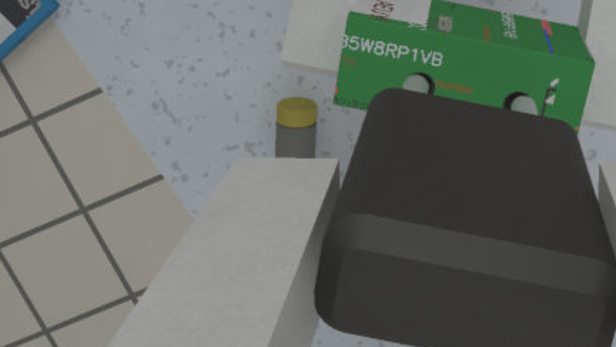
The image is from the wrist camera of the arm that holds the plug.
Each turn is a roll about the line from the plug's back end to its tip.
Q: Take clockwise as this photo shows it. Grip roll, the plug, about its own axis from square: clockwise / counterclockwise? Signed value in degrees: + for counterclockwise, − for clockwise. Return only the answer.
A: -11
